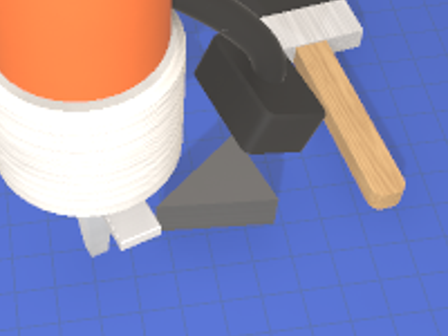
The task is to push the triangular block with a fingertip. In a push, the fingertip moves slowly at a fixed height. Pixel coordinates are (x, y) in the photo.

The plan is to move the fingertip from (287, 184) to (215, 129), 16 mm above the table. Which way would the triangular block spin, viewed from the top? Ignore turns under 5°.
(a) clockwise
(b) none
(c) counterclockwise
c

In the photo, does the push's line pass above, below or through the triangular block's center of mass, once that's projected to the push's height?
Above it

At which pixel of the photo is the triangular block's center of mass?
(221, 191)

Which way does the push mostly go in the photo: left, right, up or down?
left
